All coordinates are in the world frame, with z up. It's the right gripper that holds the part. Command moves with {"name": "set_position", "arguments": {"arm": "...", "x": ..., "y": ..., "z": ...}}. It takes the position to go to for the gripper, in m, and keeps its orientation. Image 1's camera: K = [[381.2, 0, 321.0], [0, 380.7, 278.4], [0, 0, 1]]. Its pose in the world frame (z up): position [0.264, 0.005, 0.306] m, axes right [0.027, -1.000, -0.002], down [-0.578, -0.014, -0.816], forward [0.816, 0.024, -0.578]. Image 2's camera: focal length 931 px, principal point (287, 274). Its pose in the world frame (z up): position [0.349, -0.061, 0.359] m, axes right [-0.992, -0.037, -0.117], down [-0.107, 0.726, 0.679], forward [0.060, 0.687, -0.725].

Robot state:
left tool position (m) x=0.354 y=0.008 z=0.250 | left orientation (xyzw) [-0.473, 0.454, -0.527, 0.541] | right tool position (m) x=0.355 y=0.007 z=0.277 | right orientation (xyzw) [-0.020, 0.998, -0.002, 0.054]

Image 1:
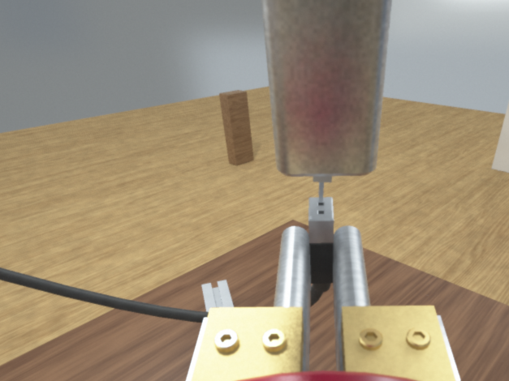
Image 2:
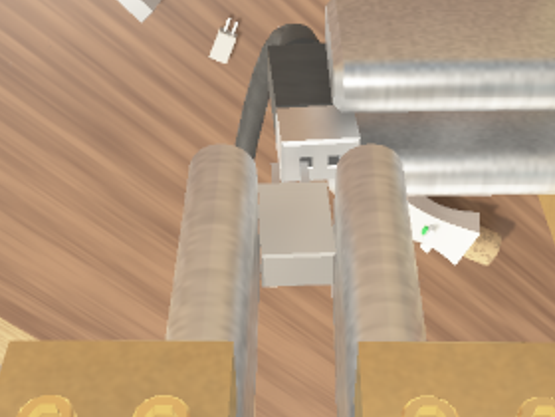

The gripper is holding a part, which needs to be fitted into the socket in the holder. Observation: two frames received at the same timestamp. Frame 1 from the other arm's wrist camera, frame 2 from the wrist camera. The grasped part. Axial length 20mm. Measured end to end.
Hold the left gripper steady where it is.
{"name": "set_position", "arguments": {"arm": "left", "x": 0.354, "y": 0.008, "z": 0.250}}
